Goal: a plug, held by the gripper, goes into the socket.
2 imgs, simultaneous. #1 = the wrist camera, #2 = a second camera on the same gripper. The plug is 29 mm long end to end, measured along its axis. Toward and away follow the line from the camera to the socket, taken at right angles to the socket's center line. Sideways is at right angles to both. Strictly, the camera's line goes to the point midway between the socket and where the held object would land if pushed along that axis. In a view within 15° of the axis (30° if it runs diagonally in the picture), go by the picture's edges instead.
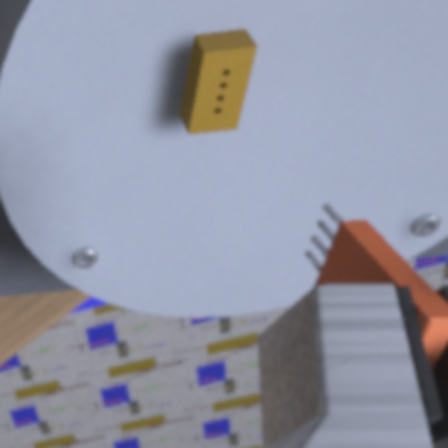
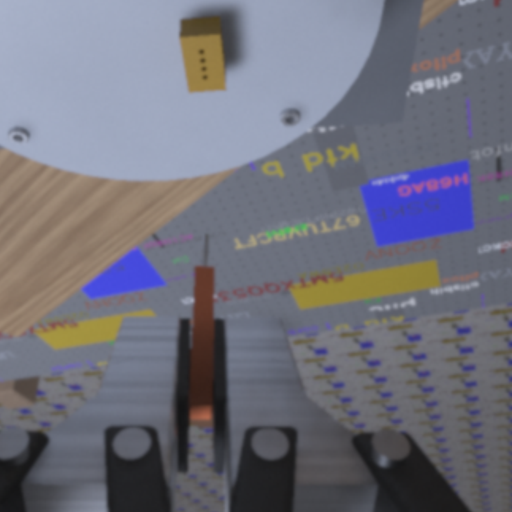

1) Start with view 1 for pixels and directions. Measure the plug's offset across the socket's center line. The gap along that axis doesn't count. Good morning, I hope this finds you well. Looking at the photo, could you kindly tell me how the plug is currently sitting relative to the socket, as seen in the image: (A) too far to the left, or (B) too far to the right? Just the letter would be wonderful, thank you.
B
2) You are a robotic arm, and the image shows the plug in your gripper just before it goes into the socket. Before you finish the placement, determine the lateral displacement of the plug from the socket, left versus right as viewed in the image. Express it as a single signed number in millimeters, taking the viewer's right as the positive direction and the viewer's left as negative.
+2.1 mm
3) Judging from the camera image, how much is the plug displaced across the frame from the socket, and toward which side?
2.1 mm toward the right
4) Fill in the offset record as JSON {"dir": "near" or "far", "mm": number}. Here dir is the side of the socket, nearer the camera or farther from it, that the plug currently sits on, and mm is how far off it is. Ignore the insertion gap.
{"dir": "near", "mm": 3.7}
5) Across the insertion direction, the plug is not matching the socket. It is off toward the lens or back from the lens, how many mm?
Toward the lens, 3.7 mm.
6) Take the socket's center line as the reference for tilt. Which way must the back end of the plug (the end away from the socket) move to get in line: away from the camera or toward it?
Away from the camera
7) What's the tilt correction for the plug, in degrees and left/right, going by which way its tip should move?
6° right
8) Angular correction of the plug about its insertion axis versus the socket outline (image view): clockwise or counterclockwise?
counterclockwise
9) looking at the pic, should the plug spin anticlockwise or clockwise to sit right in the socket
anticlockwise
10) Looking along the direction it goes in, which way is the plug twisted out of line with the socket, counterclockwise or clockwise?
It's twisted 6° clockwise out of line.
